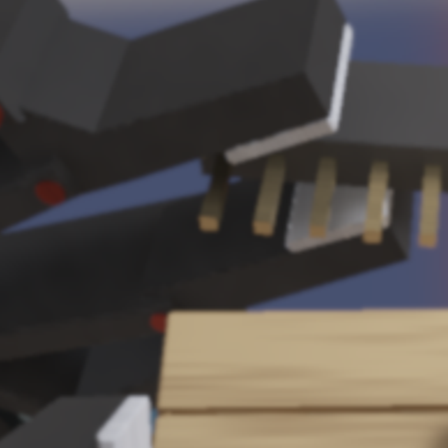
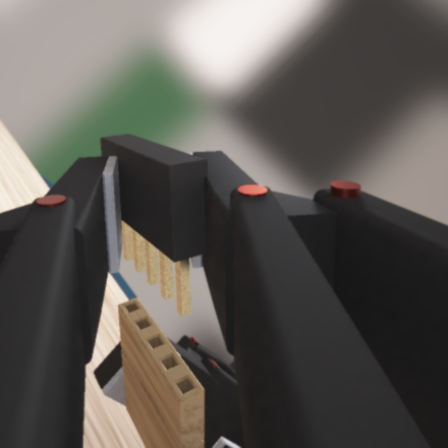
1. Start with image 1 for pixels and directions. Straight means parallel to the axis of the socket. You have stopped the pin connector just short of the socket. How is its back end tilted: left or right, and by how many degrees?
Right, 7°

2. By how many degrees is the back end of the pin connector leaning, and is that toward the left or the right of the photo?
7°, toward the right.

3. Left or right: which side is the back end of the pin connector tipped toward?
Right

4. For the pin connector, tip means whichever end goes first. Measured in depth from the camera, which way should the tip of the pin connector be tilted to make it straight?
Toward the camera

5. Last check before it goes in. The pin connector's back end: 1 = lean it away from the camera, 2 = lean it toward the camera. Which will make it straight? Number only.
1

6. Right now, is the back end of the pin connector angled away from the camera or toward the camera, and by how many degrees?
Toward the camera, 3 degrees
